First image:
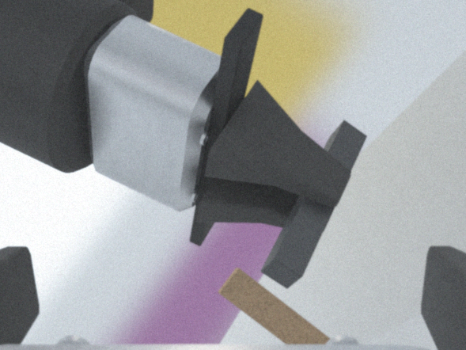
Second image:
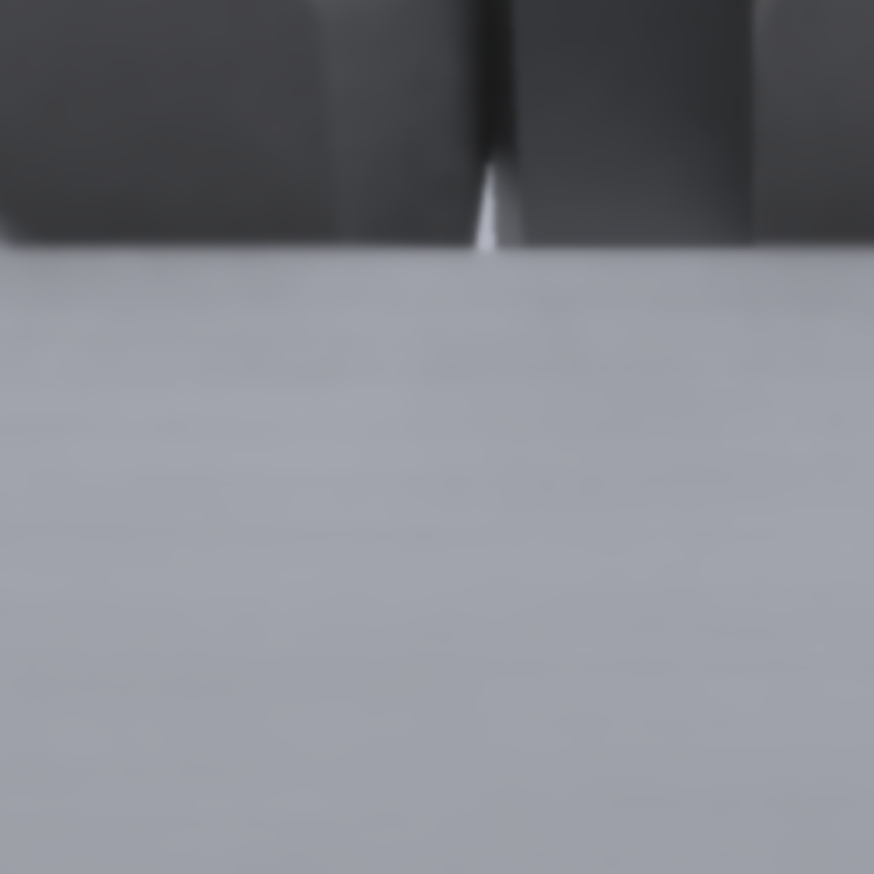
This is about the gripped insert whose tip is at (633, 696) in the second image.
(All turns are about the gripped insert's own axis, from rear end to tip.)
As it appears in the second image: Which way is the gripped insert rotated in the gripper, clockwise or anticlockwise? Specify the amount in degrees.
13° anticlockwise

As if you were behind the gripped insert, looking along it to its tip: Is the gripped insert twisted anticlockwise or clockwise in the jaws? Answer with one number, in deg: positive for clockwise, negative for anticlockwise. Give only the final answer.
-13

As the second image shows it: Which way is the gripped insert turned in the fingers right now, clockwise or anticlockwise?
anticlockwise

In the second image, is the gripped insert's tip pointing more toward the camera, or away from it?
away
